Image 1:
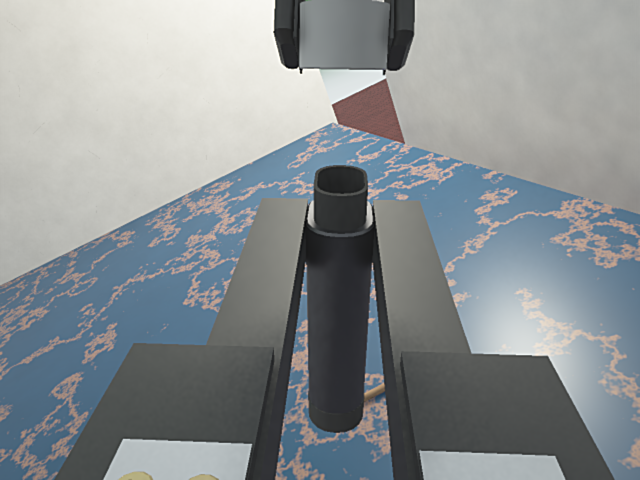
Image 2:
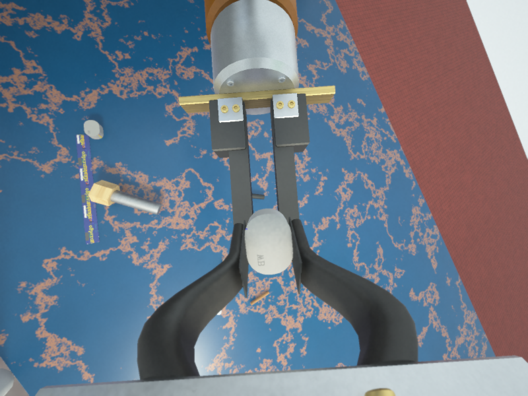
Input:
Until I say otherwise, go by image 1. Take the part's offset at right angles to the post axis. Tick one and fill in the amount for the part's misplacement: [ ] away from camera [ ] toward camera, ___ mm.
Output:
Toward camera, 4 mm

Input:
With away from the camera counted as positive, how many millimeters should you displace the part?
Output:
4 mm

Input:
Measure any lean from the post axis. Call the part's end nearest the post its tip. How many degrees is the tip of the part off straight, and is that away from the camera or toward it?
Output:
11°, toward the camera
